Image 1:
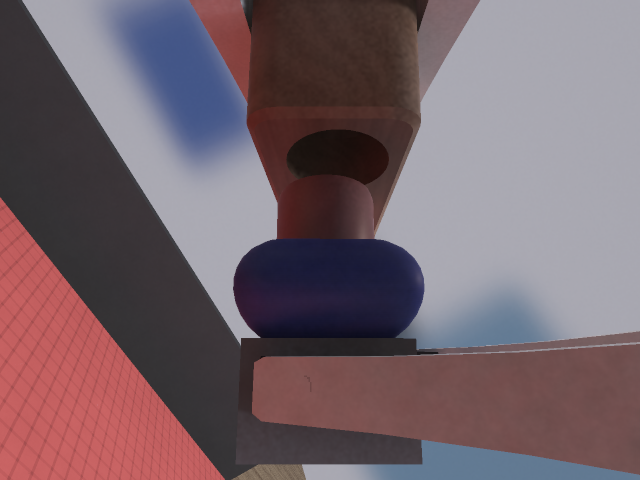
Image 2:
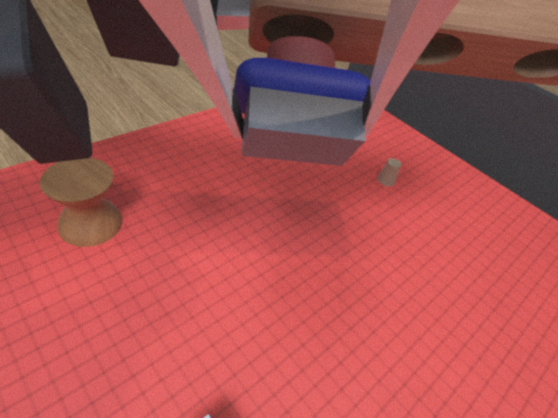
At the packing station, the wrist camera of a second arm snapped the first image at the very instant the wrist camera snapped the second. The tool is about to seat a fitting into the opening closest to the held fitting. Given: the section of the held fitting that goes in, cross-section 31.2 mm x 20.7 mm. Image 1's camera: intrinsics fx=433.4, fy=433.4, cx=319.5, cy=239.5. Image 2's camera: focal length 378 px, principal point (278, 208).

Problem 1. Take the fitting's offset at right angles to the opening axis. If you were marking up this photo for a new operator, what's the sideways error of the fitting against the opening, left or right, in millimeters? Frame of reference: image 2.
Right, 1.2 mm
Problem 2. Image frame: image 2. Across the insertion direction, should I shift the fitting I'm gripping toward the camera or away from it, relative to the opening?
I should shift it toward the camera.
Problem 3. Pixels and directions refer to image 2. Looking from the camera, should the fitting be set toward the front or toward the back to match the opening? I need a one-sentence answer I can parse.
It should be set toward the front.
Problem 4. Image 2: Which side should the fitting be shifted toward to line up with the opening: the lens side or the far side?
the lens side
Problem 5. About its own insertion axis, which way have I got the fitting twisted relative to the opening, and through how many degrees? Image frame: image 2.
Clockwise, through 2 degrees.
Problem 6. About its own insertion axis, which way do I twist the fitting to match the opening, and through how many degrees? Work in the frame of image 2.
Counterclockwise, through 2 degrees.
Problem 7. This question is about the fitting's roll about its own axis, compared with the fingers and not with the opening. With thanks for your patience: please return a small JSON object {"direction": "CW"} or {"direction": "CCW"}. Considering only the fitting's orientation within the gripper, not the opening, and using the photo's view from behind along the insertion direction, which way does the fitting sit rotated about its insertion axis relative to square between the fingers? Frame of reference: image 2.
{"direction": "CW"}
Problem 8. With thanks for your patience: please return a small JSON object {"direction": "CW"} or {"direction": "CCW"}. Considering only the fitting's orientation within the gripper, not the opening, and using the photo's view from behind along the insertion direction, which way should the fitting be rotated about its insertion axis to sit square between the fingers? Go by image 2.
{"direction": "CCW"}
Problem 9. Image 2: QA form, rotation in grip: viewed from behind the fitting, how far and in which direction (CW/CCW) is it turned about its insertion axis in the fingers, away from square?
15° CW
